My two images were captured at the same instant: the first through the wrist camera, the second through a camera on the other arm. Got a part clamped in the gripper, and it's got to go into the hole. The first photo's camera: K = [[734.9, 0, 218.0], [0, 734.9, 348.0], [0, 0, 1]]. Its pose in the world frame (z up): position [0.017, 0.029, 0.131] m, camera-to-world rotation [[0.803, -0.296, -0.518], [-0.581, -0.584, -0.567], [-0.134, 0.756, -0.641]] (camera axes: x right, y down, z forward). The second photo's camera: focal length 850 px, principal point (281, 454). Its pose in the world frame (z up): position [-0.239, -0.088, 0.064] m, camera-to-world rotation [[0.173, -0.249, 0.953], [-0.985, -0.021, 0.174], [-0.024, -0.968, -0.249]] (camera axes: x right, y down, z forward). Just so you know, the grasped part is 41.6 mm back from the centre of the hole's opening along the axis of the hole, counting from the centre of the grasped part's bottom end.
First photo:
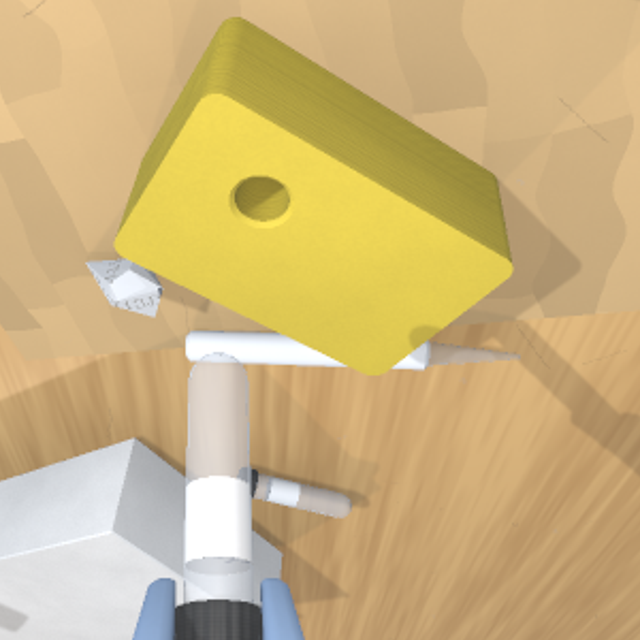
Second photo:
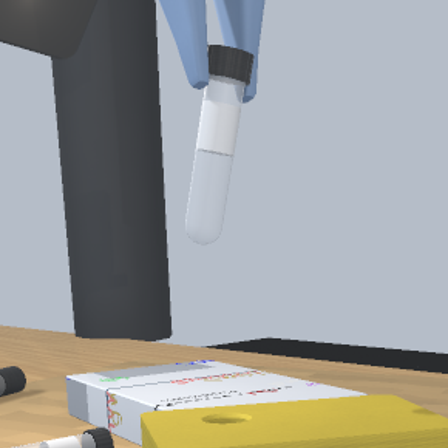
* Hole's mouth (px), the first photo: (261, 202)
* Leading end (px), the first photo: (218, 357)
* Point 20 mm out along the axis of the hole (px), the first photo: (250, 276)
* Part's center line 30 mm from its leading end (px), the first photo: (218, 559)
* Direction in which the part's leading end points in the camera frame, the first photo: [0.00, -0.85, 0.52]
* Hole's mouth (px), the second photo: (226, 418)
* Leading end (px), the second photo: (200, 244)
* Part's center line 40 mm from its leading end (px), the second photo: (228, 61)
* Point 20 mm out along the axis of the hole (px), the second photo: (223, 336)
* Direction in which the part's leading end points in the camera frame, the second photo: [-0.18, 0.95, 0.26]
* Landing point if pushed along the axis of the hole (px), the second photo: (208, 417)
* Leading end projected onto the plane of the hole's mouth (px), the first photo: (248, 185)

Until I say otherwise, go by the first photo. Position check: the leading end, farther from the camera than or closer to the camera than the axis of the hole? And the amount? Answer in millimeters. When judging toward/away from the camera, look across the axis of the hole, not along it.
Closer, 3.5 mm

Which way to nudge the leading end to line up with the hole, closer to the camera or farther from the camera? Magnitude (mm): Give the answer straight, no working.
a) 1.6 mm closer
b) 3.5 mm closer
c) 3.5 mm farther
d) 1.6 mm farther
c

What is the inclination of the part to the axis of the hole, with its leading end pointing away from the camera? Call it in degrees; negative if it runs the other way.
-8

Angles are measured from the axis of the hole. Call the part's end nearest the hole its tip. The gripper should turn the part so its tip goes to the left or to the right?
So the tip goes to the right.
